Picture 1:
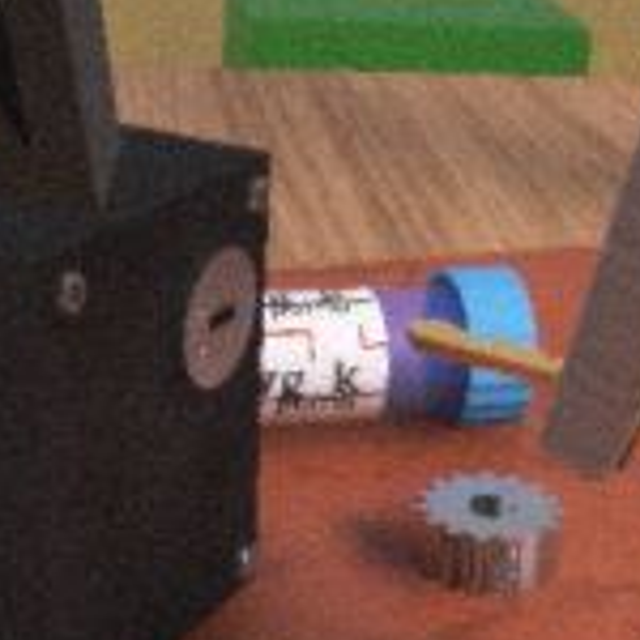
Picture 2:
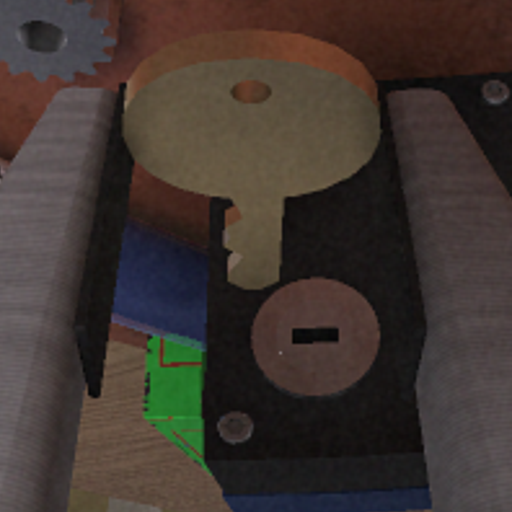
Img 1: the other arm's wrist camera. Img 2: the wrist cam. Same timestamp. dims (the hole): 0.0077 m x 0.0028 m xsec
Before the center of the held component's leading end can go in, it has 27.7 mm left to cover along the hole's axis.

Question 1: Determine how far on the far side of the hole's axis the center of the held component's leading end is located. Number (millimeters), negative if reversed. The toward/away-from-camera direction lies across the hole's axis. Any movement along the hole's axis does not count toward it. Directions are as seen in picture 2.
-0.5
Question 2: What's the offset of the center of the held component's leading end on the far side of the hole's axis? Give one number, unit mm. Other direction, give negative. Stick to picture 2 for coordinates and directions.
-0.5
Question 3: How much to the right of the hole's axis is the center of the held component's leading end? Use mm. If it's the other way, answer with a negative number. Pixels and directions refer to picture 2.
-8.2
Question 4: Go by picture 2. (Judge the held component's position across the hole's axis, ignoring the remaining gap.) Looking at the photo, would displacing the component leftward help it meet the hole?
No
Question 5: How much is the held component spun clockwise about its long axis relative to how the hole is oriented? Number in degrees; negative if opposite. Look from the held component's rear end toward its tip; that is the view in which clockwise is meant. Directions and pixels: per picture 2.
0.0
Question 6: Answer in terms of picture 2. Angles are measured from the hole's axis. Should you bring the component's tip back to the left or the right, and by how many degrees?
The right, 5.1°
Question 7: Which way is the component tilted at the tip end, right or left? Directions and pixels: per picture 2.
Left
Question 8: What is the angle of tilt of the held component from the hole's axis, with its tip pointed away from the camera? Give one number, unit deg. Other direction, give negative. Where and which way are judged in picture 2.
+0.7
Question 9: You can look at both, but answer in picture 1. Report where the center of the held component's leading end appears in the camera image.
x=409, y=330
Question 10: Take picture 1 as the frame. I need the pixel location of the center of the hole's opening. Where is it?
x=221, y=318
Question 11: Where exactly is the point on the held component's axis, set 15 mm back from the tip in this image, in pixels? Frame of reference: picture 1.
x=499, y=355
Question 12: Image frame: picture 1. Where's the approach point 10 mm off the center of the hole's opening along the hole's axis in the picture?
x=279, y=332
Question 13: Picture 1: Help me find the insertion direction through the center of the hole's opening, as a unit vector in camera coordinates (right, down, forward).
[-0.94, -0.20, 0.29]
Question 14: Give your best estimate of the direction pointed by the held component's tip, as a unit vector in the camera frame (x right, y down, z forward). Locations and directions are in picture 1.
[-0.90, -0.23, 0.37]
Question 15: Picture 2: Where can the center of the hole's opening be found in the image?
x=315, y=335
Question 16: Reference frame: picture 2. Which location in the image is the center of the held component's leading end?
x=252, y=281
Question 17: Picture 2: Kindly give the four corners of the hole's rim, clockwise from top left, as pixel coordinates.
x=292, y=328, x=338, y=326, x=338, y=342, x=292, y=344
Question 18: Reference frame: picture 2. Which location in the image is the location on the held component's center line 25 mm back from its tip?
x=252, y=198
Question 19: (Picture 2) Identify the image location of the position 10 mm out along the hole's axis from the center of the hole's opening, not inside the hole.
x=313, y=314
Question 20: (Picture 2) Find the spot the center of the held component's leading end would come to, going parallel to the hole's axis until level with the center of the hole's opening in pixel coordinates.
x=267, y=345
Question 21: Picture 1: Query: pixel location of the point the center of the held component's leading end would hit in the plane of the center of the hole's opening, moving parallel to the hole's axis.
x=247, y=292
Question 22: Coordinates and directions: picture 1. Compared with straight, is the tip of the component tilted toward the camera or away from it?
The tip is tilted 4.7° away from the camera.
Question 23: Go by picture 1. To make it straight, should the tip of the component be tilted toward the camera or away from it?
The tip should be tilted 4.7° toward the camera.
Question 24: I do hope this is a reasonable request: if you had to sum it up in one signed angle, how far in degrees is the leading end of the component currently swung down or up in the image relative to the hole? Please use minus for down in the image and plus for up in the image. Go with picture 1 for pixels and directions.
+2.0°
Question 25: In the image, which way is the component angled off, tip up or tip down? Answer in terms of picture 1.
Tip up
